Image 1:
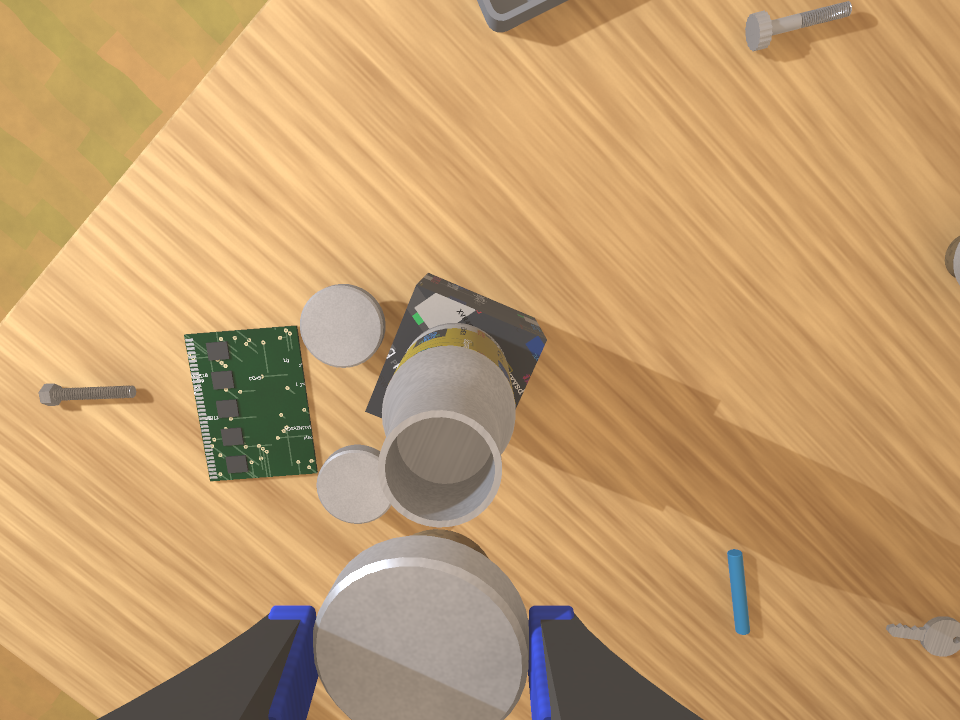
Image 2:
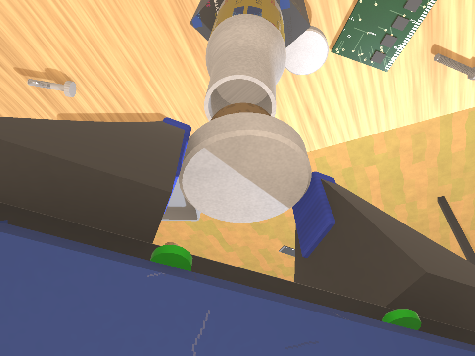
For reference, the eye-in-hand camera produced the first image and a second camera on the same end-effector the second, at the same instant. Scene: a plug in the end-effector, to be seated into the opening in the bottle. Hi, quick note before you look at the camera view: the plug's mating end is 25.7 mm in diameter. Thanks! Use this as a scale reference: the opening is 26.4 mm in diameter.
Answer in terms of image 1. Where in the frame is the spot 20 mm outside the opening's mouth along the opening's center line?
(434, 505)
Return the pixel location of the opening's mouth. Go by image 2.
(240, 108)
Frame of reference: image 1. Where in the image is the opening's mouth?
(439, 469)
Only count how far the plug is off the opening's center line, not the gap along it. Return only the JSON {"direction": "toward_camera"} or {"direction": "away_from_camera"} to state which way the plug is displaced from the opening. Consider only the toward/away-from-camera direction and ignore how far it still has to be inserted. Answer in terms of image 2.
{"direction": "toward_camera"}
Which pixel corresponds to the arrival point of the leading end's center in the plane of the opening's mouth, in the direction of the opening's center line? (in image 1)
(448, 511)
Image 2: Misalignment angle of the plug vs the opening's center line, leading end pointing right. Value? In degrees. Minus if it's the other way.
-6
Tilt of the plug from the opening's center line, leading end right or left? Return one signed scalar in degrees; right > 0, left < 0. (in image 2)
-6
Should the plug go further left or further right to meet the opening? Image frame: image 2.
left
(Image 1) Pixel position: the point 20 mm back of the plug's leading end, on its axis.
(421, 645)
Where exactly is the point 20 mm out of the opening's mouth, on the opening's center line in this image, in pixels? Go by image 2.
(236, 138)
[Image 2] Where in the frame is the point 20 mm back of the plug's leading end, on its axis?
(244, 175)
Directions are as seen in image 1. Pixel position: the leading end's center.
(440, 578)
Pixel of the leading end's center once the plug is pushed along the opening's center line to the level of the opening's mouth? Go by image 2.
(246, 85)
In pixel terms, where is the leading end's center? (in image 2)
(241, 131)
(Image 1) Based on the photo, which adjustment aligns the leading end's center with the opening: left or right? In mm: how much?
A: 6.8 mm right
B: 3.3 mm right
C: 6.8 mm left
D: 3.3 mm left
D
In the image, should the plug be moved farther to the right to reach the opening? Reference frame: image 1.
No
